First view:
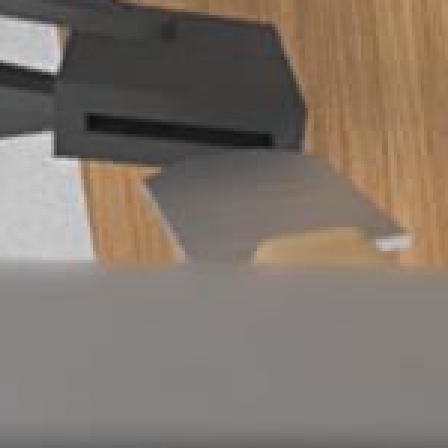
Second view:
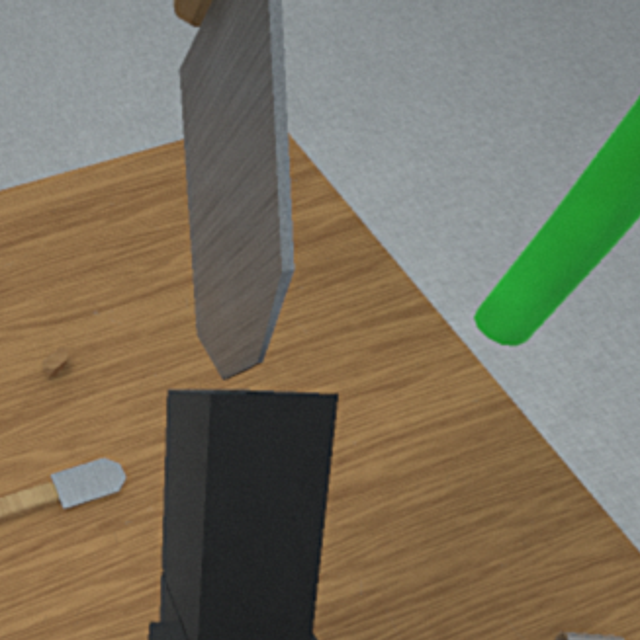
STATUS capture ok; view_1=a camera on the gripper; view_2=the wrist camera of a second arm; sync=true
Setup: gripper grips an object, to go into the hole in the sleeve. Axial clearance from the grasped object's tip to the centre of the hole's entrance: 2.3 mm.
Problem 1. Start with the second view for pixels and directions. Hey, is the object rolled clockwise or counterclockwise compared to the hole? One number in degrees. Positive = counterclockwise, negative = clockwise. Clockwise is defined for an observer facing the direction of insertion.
11
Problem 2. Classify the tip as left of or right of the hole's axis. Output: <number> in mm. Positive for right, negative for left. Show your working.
Tip at (241, 371), hole at (233, 391)
Gap along the axis ≈ 2.3 mm
Pushed straight in, it lands at (240, 390)
Its miss has a component of 6.6 px right
Scale that way ≈ 8.12 px/mm
Offset = 6.6 / 8.12 = 0.8 mm
So: 0.8
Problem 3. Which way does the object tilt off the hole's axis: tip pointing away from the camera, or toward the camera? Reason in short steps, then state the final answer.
If it were straight, the object would be seen about 91° from end-on
It's seen about 99° from end-on
Its tail end leans 99 - 91 = 8° away from the camera, so its tip points toward the camera
So: toward
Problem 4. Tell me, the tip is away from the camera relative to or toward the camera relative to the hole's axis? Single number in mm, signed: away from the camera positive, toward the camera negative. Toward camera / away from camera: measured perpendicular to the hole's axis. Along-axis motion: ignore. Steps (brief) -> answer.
The second view: tip at (241, 371), hole at (233, 391)
The first view: tip at (223, 156), hole at (182, 133)
Let g be the gap along the axis, d the offset away from the second view's camera, and s the offset to the right in the second view
s ≈ 0.8 mm
In the second view it looks 2.4 mm out along the axis: 1.0 g + 0.01 d = 2.4
In the first view it looks 5.9 mm across the axis (right is positive): 0.94 d - 0.34 s = 5.9
Solving: g = 2.3 mm, d = 6.6 mm
So: 6.6
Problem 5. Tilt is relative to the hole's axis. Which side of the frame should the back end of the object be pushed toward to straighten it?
Right
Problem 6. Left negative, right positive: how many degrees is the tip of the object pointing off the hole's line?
7°
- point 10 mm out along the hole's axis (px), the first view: (183, 156)
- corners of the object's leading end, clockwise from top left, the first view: (187, 158), (257, 149), (257, 153), (187, 163)
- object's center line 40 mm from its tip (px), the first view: (297, 247)
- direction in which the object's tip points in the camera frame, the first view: [-0.41, -0.39, 0.82]
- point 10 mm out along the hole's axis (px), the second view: (239, 302)
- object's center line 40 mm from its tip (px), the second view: (222, 33)
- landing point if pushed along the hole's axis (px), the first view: (222, 151)
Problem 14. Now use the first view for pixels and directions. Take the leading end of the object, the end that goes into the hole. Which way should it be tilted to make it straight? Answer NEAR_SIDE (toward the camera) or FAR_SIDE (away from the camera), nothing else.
NEAR_SIDE
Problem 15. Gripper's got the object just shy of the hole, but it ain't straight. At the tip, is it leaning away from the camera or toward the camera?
Away
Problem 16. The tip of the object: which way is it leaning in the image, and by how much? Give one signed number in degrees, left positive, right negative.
10°
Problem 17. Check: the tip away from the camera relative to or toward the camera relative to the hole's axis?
away
